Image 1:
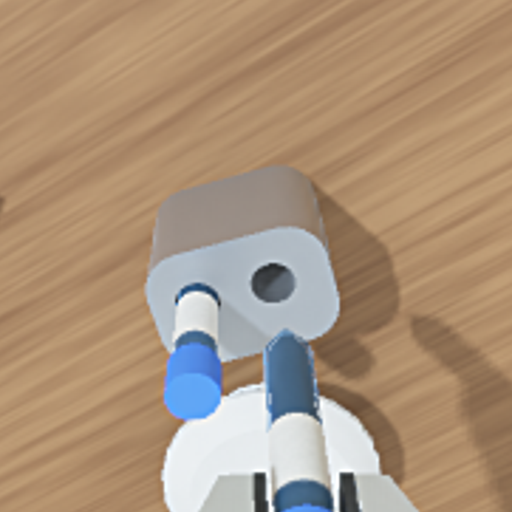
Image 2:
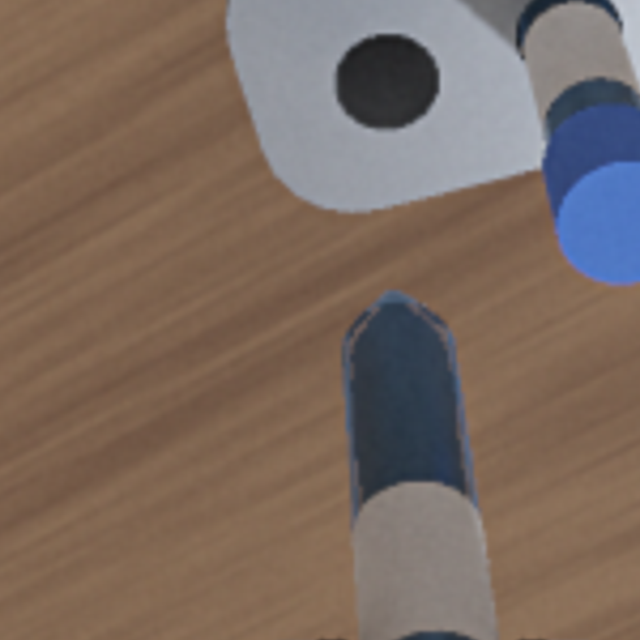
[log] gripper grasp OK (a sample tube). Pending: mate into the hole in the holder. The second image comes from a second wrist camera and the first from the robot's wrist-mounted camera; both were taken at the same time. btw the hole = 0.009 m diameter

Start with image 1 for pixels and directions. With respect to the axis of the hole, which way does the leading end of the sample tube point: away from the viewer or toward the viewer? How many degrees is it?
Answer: 0.0 degrees
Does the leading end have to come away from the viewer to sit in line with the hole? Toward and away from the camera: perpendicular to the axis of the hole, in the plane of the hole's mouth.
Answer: Yes
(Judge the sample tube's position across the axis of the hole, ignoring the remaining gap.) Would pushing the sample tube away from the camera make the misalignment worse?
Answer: No
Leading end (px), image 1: (285,333)
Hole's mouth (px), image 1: (273,283)
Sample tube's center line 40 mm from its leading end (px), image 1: (300,480)
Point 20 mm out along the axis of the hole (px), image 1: (277,333)
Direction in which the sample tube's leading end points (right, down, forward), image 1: [0.00, -0.45, 0.90]
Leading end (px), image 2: (393,301)
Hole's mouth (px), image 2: (387,82)
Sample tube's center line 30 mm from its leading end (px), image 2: (417,536)
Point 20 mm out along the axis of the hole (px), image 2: (400,189)
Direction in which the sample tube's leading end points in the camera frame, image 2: [0.00, -0.45, 0.90]
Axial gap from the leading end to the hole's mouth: 28.6 mm
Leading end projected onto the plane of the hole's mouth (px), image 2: (375,135)
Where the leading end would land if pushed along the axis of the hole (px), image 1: (278,261)
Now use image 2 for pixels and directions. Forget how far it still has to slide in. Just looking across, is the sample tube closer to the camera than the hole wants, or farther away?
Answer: farther away
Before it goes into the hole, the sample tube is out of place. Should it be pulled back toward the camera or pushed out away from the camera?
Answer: Pulled back
